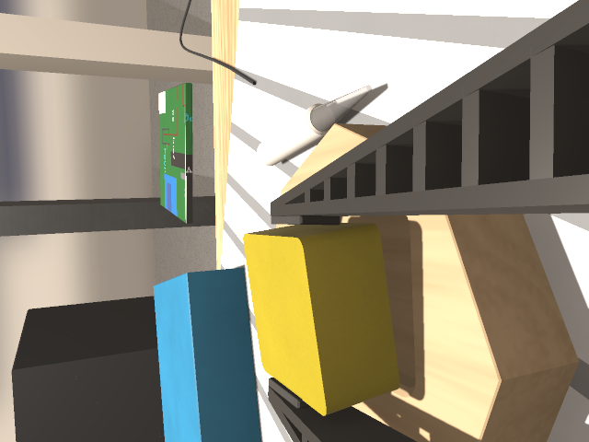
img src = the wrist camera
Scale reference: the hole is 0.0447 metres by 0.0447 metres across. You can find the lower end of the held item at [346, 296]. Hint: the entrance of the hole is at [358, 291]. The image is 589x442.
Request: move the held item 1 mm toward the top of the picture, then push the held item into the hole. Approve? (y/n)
No. Swing the held item's rear end 6.2° toward the top of the picture, pivoting on its leading end. Then make that move, and guide it straight in.
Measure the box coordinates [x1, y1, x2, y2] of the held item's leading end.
[303, 222, 401, 392]
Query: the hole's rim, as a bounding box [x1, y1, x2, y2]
[319, 213, 411, 393]
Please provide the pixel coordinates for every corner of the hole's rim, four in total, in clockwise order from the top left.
[319, 215], [404, 213], [411, 393], [325, 350]
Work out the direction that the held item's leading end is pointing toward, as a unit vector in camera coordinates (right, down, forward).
[0.90, -0.16, 0.41]
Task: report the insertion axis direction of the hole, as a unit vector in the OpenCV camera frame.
[0.91, -0.05, 0.42]
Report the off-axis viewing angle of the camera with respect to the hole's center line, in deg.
58.6°
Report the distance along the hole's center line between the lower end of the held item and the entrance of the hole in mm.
5 mm
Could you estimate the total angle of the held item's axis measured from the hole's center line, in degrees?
6.5°
